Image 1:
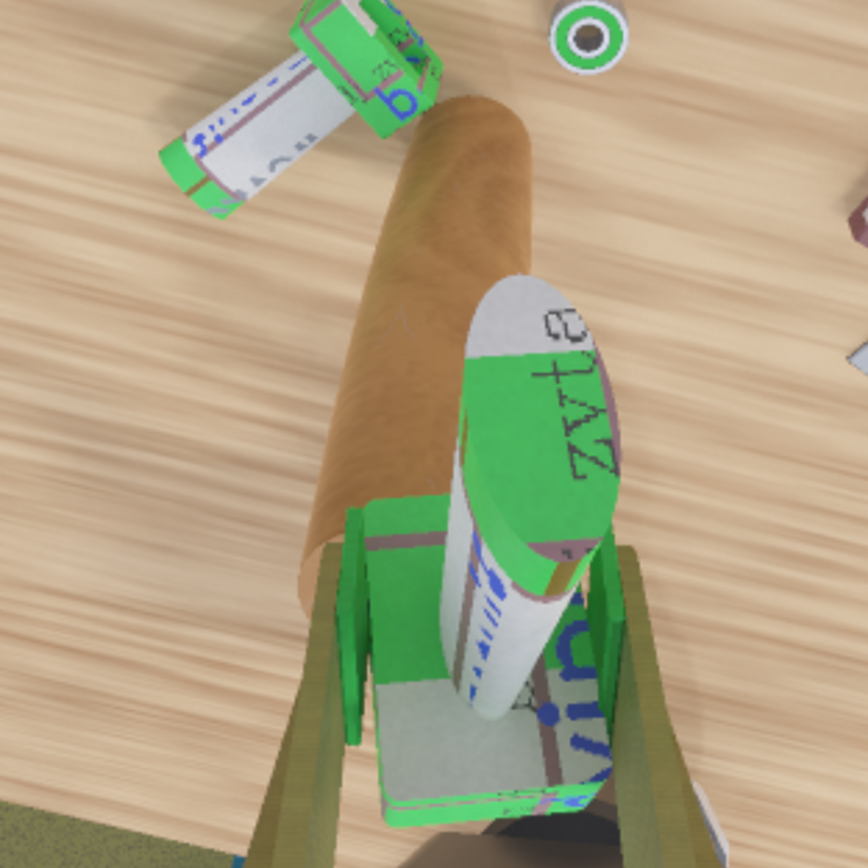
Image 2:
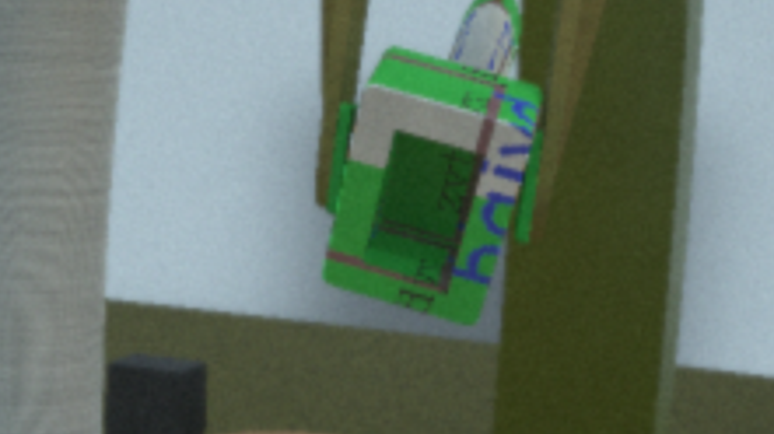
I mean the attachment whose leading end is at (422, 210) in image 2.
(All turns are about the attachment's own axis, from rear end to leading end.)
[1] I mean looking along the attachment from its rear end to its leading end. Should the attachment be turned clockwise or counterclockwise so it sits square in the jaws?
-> clockwise
